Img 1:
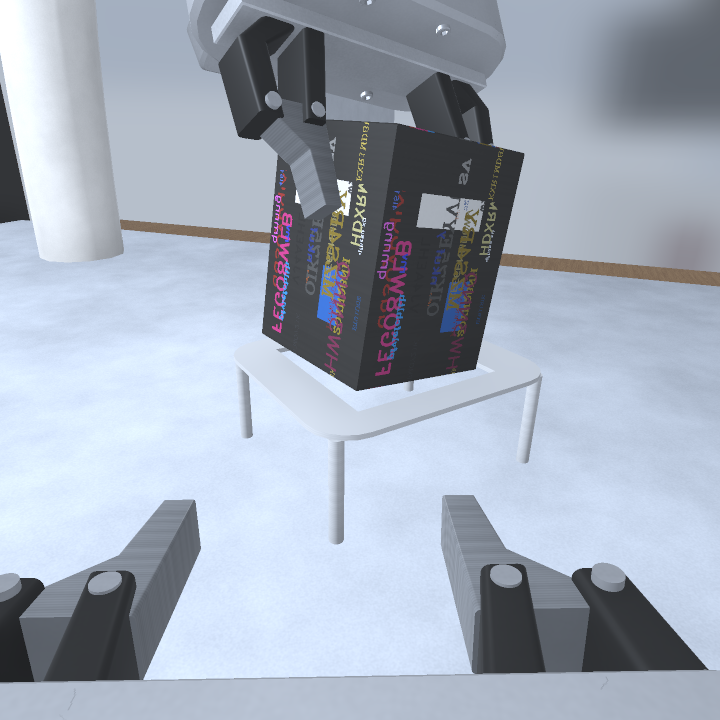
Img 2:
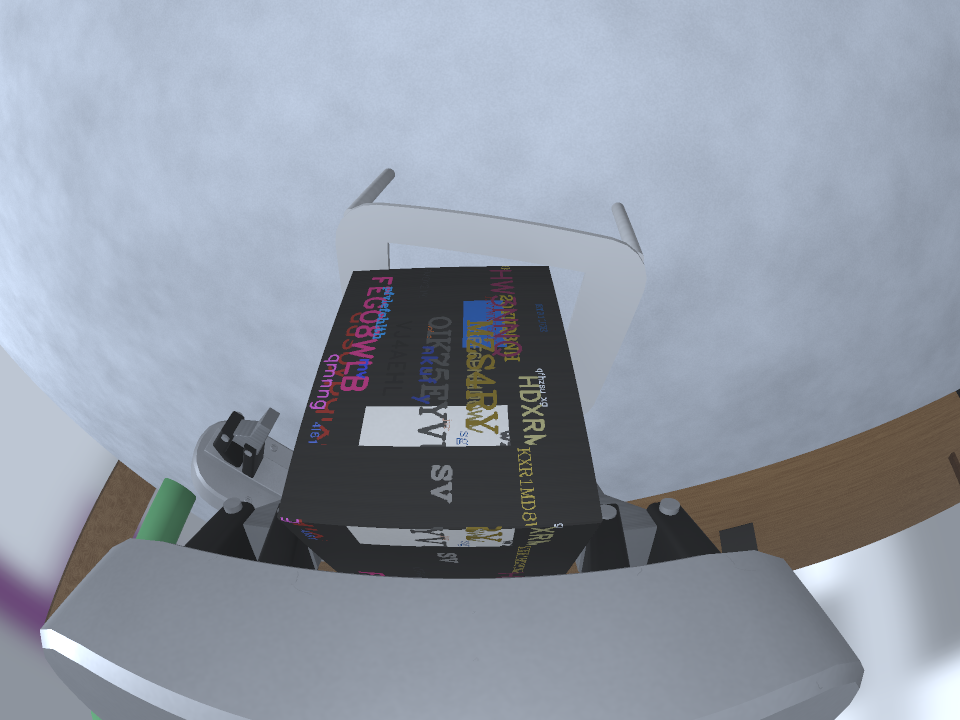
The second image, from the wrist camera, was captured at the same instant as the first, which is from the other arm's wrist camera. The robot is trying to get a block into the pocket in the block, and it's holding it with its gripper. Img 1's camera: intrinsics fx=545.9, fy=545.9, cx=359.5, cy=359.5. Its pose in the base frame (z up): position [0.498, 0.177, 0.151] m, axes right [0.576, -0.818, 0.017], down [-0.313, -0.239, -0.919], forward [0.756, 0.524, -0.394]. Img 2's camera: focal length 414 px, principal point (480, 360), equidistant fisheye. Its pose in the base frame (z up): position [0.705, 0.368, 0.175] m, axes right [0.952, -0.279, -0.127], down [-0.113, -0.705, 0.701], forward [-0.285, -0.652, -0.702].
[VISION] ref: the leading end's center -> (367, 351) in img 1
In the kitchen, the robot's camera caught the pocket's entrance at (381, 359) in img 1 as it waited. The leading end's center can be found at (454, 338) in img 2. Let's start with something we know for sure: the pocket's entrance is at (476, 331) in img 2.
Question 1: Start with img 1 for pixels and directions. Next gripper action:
Tilt the block's rear end 7° to the left and 4° toward the viewer, pivoting on its leading end. Roll it 6° clockwise, as seen from its rear end. Shift the block 5 mm to the right and 4 mm away from the viewer. Then slide it straight in.
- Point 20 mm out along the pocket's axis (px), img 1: (383, 310)
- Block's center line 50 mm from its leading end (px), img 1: (388, 217)
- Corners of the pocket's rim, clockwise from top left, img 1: (276, 349), (397, 324), (495, 371), (357, 411)
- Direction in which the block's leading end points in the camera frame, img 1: [-0.14, 0.93, 0.33]
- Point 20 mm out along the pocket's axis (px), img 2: (467, 373)
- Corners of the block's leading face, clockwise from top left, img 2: (353, 270), (548, 265), (533, 391), (385, 393)
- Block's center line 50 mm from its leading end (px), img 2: (449, 470)
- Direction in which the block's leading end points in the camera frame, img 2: [-0.01, -0.72, 0.69]
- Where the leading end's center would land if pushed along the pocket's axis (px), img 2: (456, 329)
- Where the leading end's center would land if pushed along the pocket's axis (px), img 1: (367, 363)
